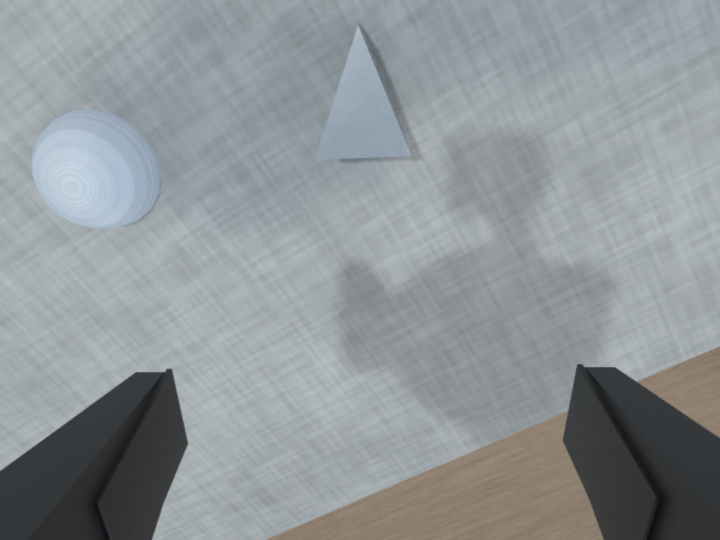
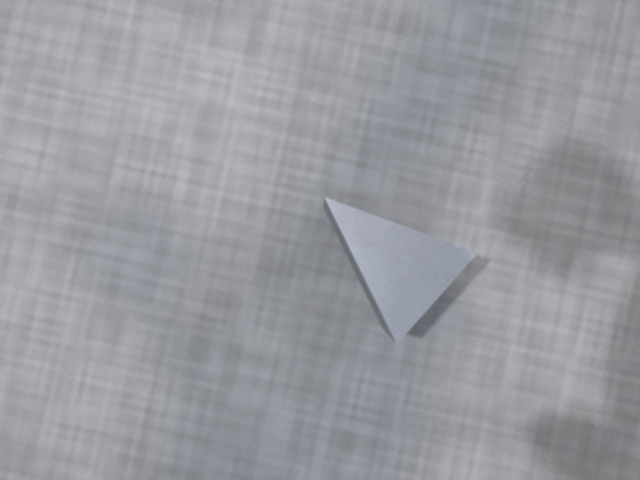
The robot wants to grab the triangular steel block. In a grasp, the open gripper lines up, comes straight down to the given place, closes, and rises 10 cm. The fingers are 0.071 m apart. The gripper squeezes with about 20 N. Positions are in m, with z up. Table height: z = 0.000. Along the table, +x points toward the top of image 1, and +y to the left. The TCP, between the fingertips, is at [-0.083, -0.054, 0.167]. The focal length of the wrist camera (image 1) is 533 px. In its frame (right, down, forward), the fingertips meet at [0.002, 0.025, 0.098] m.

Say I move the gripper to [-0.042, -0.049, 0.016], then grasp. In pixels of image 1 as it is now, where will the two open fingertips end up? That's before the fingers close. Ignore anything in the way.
[270, 76] and [446, 72]

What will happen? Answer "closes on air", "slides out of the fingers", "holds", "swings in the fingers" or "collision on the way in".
holds

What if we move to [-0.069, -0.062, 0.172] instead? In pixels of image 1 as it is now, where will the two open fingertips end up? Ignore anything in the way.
[206, 358] and [645, 353]
